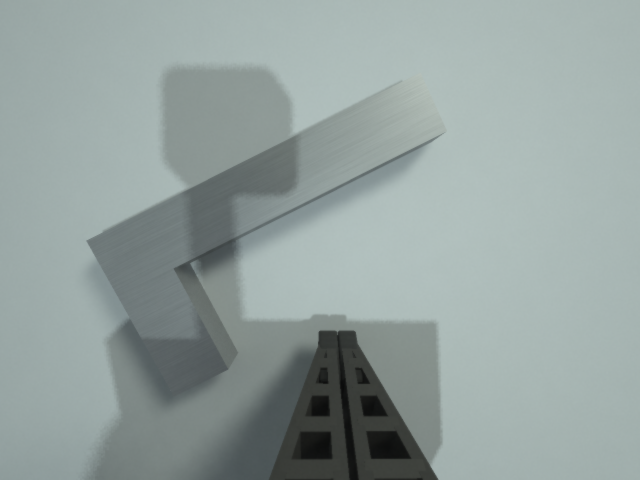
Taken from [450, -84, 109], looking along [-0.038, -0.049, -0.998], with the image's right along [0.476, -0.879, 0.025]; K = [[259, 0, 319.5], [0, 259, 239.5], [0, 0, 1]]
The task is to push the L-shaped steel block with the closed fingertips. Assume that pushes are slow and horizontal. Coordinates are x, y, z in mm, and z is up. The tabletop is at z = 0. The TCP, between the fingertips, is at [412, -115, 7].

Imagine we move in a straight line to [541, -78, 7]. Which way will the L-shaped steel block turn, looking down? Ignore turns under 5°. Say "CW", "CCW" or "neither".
CCW

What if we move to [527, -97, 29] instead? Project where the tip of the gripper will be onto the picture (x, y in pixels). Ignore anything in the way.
[473, 18]

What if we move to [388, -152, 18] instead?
[393, 456]
